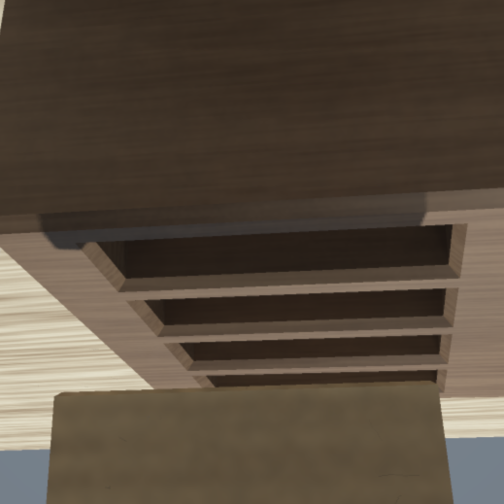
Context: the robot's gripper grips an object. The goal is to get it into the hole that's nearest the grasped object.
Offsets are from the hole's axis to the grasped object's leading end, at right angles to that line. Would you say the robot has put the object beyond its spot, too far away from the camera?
Yes

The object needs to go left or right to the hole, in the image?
Right

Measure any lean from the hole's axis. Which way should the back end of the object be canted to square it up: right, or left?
It should be canted left.

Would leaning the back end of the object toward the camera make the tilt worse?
Yes

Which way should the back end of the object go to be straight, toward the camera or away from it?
Away from the camera, by 3°.
